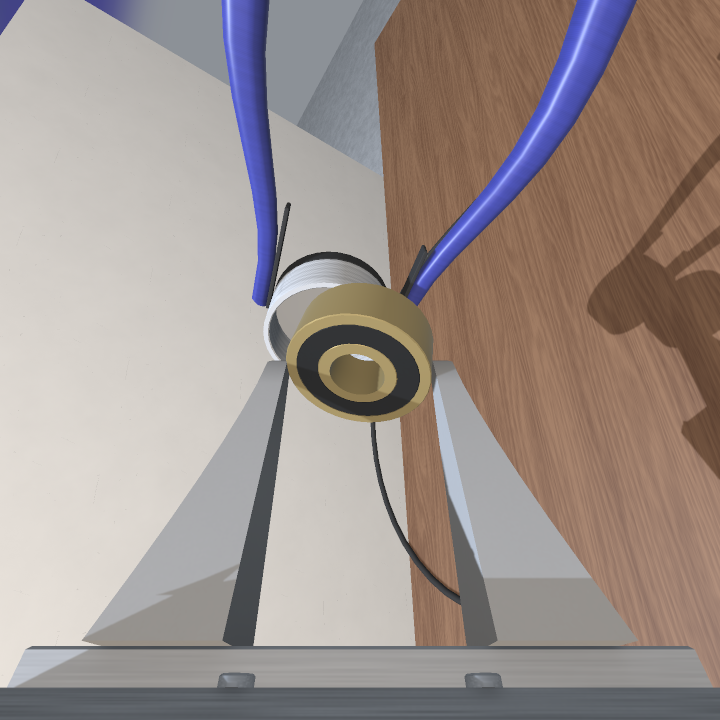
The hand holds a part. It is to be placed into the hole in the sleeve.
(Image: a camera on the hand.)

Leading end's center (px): (365, 341)
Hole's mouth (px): (328, 339)
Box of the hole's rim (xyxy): [269, 288, 387, 381]
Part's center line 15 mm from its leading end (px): (357, 372)
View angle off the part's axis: 40 degrees
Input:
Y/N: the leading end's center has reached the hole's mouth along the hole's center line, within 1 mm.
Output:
No
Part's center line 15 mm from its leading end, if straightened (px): (366, 373)
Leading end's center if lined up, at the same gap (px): (325, 365)
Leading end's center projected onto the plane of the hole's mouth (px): (365, 316)
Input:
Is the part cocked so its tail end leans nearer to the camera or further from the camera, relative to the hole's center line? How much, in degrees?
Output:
Further, 1 degree
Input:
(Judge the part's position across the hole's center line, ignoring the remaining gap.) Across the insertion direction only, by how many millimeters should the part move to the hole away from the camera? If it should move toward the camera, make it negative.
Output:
+12 mm
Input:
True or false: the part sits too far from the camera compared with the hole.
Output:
False
